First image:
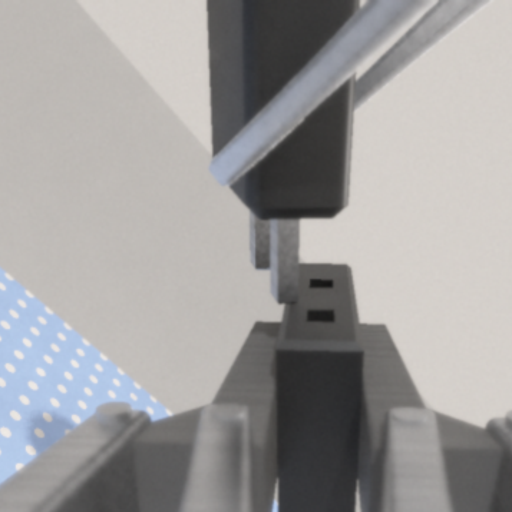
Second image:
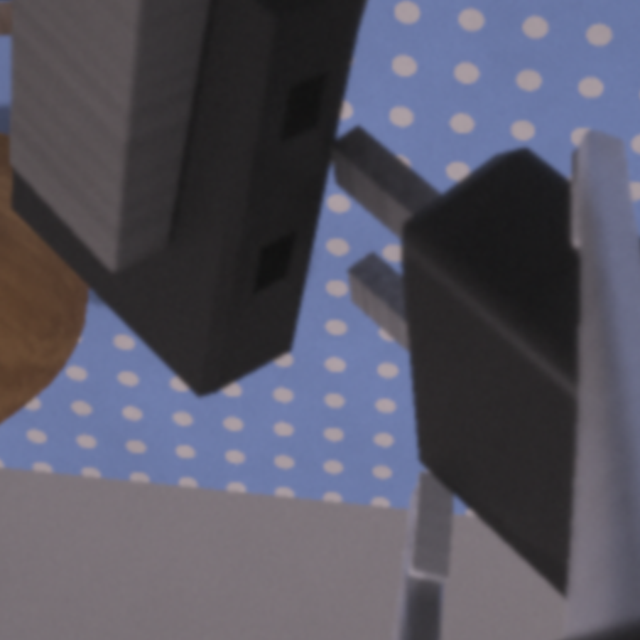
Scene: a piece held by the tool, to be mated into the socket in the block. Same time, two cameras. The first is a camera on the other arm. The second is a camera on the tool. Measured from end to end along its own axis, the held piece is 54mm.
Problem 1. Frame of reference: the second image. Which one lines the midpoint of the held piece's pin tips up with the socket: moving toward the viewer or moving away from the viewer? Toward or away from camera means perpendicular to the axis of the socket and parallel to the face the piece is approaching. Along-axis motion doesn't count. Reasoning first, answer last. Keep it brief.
The second image: tip at (352, 216), socket at (288, 188)
The first image: tip at (271, 281), socket at (321, 298)
Let g be the gap along the axis, d the offset away from the second image's camera, and s the offset downward in the second image
s ≈ -2.4 mm
In the second image it looks 7.2 mm out along the axis: 0.87 g + 0.5 d = 7.2
In the first image it looks -10.2 mm across the axis (right is positive): -0.64 d + 0.77 s = -10.2
Solving: g = 0.8 mm, d = 13.0 mm
Answer: Toward

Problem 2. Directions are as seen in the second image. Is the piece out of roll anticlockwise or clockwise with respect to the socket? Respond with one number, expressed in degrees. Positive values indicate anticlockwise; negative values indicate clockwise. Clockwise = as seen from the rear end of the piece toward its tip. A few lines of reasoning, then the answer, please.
Across its tip, its midline runs from (338, 225) to (365, 206)
Matched to the socket, that would run from (338, 222) to (365, 209)
So it's rolled about 16° anticlockwise
Answer: 16

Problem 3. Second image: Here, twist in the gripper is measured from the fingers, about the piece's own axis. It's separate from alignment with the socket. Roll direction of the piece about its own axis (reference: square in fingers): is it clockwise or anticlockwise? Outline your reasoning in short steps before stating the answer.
Across its tip, its midline runs from (338, 225) to (365, 206)
Square in the fingers, that would run from (339, 219) to (364, 212)
So it's rolled about 27° anticlockwise
Answer: Anticlockwise

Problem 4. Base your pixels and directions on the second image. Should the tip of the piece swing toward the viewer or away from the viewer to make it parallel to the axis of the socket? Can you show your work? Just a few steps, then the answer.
If it were straight, the piece would be seen about 62° from end-on
It's seen about 59° from end-on
Its rear end leans 62 - 59 = 3° toward the viewer, so its tip points away from the viewer
Answer: Toward

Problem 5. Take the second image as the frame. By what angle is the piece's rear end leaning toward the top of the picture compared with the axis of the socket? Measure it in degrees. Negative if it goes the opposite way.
1
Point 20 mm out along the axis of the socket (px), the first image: (323, 191)
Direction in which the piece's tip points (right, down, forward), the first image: [-0.04, 0.88, 0.47]
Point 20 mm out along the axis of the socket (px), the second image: (418, 307)
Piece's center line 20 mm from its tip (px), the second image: (474, 322)
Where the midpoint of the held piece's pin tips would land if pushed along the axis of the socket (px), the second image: (347, 211)
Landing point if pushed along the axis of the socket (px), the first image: (272, 285)

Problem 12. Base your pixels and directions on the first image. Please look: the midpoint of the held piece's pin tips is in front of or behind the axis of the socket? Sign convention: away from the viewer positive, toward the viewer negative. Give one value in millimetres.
8.8

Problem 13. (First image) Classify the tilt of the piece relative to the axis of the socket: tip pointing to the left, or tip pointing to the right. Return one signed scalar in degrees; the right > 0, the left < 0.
-1

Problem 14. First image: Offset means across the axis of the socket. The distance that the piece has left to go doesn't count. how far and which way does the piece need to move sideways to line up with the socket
9.8 mm right

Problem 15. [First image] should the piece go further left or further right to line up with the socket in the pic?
further right
